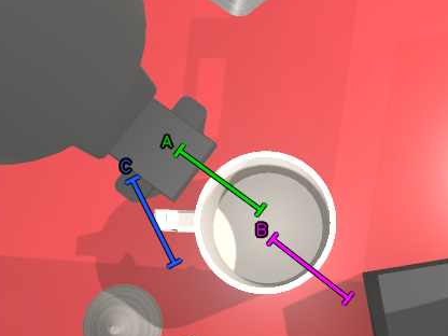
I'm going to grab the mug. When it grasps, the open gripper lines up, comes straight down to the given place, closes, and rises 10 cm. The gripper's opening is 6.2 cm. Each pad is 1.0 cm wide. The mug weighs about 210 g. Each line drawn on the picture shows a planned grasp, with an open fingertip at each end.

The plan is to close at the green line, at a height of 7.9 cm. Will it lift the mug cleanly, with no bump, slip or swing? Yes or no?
No
